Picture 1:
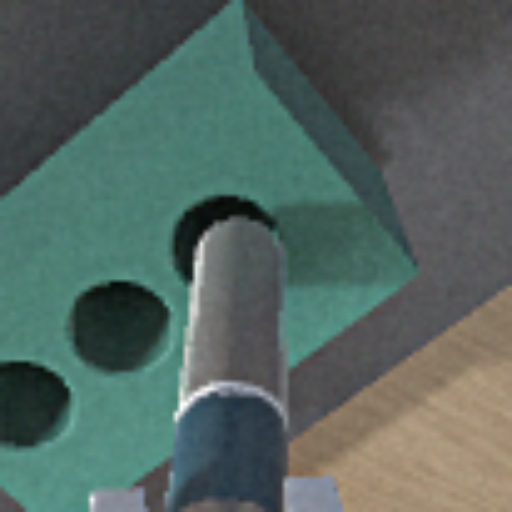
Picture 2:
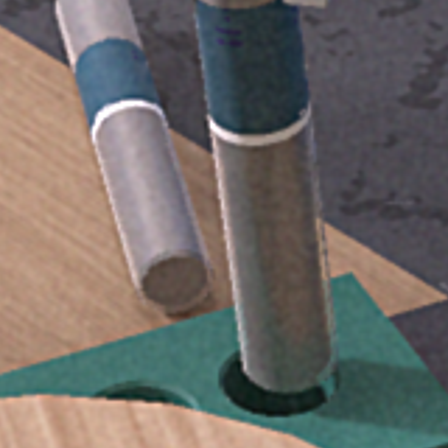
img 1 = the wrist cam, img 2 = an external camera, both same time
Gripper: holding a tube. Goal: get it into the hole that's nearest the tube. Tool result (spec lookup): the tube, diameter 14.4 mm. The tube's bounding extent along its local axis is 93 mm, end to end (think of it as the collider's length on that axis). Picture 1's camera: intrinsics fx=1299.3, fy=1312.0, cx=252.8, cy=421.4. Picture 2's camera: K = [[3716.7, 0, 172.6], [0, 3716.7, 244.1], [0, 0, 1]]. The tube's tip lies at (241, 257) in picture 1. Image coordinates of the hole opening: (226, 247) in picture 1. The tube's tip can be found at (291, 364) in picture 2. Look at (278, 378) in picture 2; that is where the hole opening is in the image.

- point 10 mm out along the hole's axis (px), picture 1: (229, 275)
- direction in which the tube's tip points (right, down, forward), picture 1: [0.02, -0.57, 0.82]
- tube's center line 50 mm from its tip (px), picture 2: (257, 95)
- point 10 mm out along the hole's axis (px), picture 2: (278, 325)
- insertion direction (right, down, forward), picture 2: [0.03, 0.80, 0.60]
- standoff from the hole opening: 3 mm
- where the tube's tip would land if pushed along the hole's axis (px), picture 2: (292, 381)
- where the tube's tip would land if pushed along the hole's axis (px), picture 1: (240, 248)
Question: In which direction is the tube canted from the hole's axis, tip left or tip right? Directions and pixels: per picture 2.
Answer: right
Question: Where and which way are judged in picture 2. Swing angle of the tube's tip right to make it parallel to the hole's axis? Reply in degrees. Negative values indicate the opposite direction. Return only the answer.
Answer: -5
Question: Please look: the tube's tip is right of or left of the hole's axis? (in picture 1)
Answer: right
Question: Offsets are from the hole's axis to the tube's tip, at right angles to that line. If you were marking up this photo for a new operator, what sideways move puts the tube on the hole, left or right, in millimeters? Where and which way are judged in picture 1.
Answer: Left, 2 mm
